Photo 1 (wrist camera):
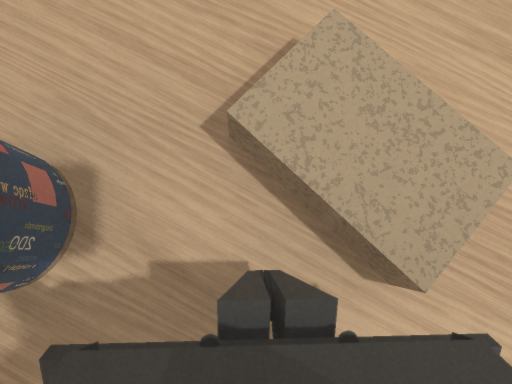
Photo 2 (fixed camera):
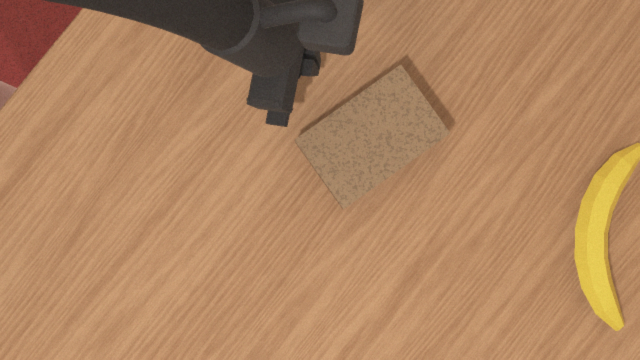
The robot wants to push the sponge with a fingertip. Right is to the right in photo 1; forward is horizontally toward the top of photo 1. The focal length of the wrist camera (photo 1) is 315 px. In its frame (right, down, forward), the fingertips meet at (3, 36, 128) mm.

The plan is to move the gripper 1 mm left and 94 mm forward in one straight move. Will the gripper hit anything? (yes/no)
yes

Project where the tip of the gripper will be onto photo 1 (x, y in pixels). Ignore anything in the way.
(260, 67)

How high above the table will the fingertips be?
22 mm

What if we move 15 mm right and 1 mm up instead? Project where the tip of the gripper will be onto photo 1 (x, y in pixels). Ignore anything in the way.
(301, 279)

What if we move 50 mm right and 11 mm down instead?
(371, 276)

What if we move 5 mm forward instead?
(263, 267)

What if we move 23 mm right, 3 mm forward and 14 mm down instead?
(310, 269)
